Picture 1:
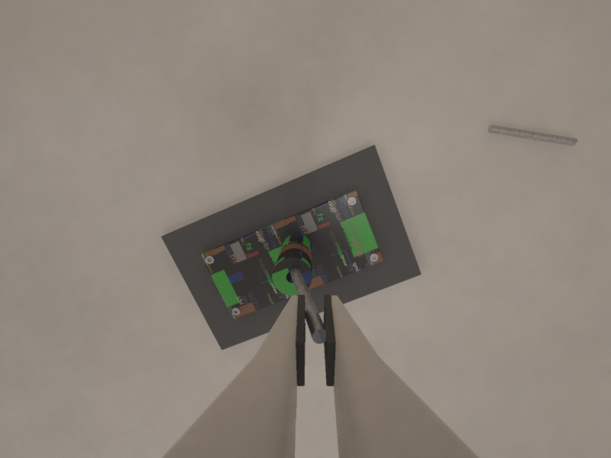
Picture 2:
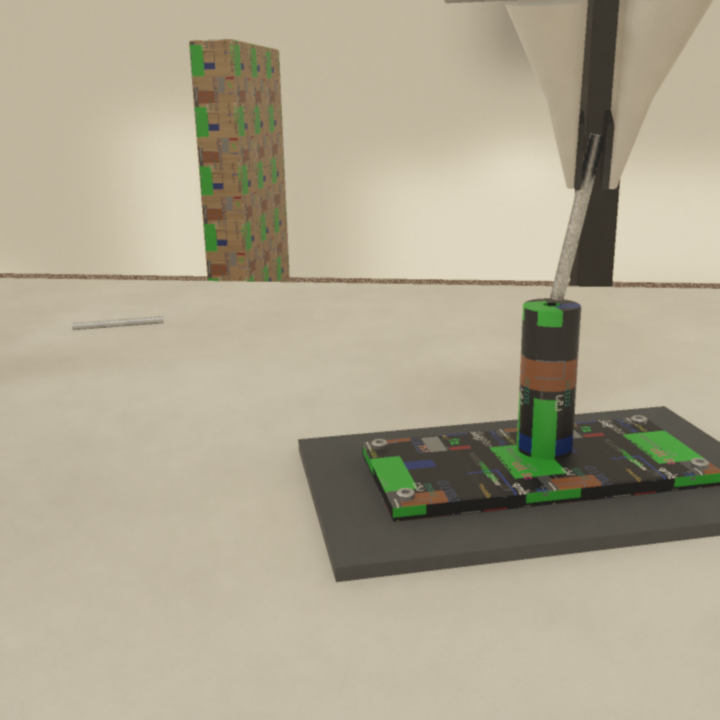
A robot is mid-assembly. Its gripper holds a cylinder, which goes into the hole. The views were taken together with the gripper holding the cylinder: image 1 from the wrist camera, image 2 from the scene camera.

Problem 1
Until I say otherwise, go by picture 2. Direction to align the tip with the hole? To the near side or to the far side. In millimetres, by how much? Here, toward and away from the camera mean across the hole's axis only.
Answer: Near side, 3.0 mm

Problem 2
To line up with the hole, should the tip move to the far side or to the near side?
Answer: Near side

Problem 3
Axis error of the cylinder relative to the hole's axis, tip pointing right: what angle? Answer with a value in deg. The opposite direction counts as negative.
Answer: -11

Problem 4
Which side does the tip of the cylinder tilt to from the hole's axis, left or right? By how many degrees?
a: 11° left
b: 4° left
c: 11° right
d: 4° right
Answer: a

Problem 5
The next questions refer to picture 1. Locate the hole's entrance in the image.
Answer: (292, 277)

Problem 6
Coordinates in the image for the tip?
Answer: (295, 272)

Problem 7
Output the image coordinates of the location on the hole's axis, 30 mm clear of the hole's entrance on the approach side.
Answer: (287, 305)

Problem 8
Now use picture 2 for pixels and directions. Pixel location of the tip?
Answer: (556, 298)

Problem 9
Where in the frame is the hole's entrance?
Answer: (551, 304)

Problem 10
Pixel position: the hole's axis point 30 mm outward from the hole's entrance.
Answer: (556, 216)

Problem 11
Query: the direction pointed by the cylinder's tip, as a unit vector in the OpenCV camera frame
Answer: [-0.16, 0.93, 0.33]

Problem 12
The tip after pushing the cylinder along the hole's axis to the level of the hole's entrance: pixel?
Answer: (556, 302)

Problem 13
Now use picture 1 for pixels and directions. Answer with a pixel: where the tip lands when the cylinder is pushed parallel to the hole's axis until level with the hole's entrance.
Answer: (295, 271)

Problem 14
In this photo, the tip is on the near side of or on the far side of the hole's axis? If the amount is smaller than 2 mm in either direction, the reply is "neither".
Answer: Near side
